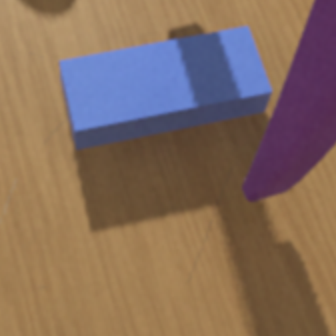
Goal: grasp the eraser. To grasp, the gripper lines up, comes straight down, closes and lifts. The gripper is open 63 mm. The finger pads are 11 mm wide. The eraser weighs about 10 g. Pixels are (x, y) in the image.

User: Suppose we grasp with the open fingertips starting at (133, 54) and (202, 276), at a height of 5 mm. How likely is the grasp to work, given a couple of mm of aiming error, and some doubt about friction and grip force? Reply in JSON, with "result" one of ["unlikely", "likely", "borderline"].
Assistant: {"result": "borderline"}
